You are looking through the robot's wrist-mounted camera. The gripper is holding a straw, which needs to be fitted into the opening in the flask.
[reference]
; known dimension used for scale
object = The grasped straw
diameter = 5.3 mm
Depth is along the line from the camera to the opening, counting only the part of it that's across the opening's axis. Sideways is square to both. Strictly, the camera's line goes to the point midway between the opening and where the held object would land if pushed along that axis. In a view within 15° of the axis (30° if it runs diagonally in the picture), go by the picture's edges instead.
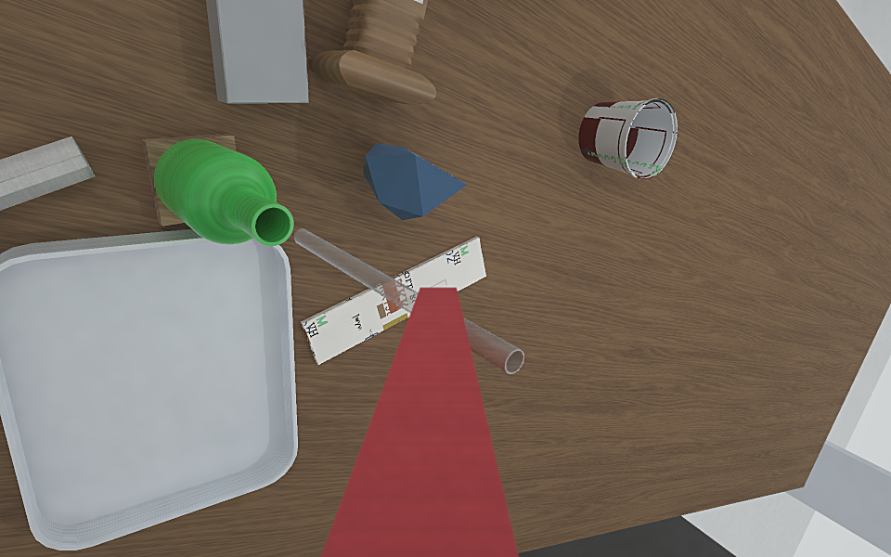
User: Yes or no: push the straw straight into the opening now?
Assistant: Yes. It's lined up and straight, so guide it straight in.
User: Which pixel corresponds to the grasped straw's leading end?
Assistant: (301, 236)
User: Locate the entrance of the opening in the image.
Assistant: (273, 225)
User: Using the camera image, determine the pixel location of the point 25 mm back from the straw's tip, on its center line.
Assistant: (336, 257)
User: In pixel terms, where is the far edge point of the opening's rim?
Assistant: (287, 233)
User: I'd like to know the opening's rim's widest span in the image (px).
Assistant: 36
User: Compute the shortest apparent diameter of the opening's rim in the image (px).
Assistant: 34
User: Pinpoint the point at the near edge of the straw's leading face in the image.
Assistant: (295, 232)
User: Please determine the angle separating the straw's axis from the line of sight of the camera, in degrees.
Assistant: 28
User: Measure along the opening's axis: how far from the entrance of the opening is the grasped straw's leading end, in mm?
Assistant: 27.6 mm
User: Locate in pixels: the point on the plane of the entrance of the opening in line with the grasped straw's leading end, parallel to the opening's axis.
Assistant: (270, 218)
